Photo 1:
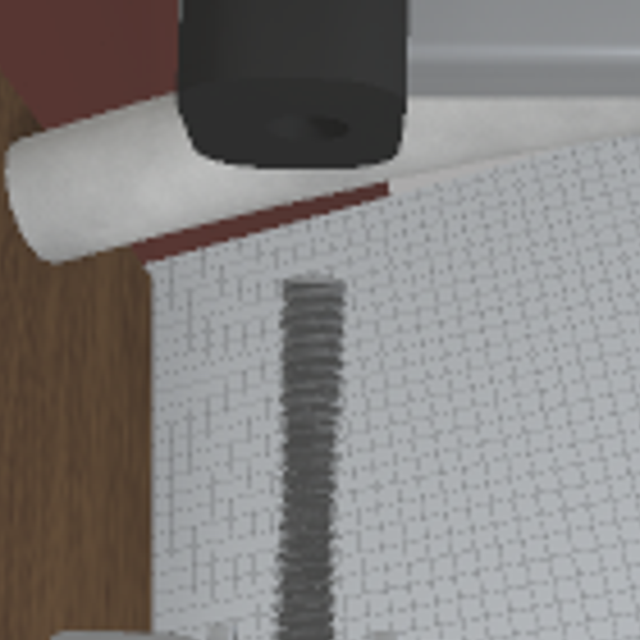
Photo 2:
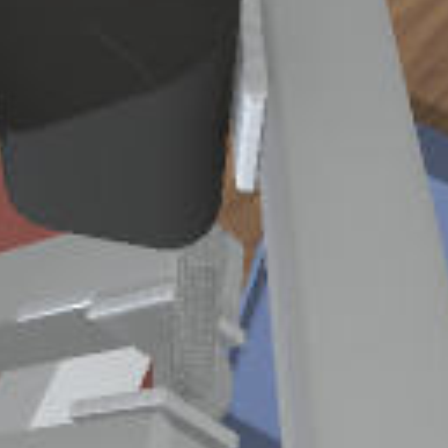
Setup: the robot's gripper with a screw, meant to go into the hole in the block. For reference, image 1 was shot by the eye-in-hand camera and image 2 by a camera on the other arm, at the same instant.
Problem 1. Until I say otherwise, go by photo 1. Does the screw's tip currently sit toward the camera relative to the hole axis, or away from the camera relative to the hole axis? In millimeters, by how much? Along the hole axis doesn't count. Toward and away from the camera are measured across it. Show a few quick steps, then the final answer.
Photo 1: tip at (314, 281), hole at (308, 128)
Photo 2: tip at (203, 239), hole at (111, 172)
Let g be the gap along the axis, d the offset away from photo 1's camera, and s the offset to the right in photo 1
s ≈ 0.8 mm
In photo 1 it looks 13.2 mm out along the axis: 0.96 g + 0.29 d = 13.2
In photo 2 it looks 10.7 mm across the axis (right is positive): 0.99 d - 0.17 s = 10.7
Solving: g = 10.4 mm, d = 10.9 mm
Final answer: Away, 10.9 mm
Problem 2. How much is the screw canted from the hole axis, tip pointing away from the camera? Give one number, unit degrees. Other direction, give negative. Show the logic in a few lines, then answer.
If it were straight, the screw would be seen about 80° from end-on
It's seen about 80° from end-on
Its rear end leans 80 - 80 = 0°
Final answer: 0
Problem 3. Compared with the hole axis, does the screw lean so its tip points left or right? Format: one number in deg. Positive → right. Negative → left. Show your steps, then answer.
Tip at (314, 281)
20 mm back along its center line: (307, 513)
If it were straight, that would be at (307, 513)
The difference has a component of 0.0 px right
At about 11.81 px/mm, that's 0.0 / 11.81 = 0.0 mm
Its rear end leans asin(0.0 / 20) = 0° that way
Final answer: 0
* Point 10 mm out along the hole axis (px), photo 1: (304, 250)
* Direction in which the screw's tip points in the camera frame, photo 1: [0.03, -0.99, 0.16]
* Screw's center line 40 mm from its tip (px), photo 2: (192, 377)
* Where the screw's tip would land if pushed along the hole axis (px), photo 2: (207, 194)
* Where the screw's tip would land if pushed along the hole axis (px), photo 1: (317, 164)
